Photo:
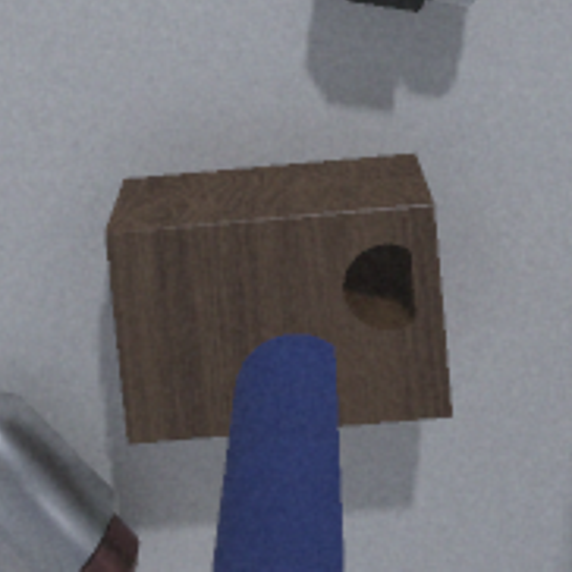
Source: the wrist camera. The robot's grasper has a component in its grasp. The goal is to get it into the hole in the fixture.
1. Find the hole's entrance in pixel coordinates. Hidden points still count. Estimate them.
[387, 287]

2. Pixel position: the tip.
[298, 396]

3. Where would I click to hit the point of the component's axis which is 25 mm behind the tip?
[295, 543]

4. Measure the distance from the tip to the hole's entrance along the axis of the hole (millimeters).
62.1 mm

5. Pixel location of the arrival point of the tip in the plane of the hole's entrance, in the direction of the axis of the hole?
[289, 191]

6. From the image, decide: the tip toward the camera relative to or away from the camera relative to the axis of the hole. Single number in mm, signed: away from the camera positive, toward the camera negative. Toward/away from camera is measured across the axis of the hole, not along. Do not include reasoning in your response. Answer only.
-23.9

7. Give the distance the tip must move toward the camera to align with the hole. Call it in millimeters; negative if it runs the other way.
-23.9

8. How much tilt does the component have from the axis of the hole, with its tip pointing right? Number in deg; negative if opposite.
2

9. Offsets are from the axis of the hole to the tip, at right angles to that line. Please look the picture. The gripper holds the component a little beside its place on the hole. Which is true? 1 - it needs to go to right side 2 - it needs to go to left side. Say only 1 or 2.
1

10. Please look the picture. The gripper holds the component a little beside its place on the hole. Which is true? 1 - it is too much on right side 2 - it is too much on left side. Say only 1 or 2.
2

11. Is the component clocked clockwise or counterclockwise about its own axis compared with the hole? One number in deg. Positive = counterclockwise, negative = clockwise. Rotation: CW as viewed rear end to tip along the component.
-5
